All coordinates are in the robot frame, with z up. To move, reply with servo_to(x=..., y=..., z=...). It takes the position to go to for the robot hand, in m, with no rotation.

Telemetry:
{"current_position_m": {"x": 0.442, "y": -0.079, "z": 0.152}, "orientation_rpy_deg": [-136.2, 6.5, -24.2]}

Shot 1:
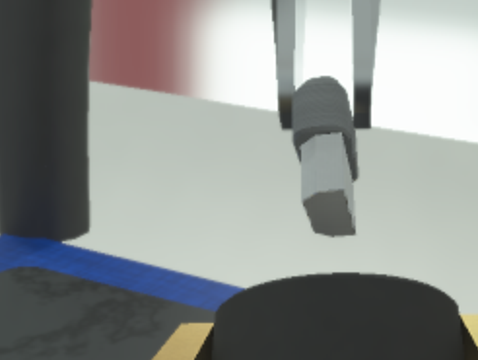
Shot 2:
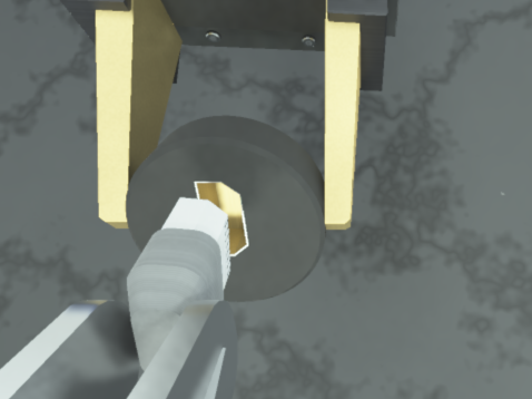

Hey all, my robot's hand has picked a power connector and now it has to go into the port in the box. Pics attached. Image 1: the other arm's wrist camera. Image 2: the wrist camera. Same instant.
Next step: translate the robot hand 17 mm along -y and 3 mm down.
servo_to(x=0.442, y=-0.096, z=0.149)
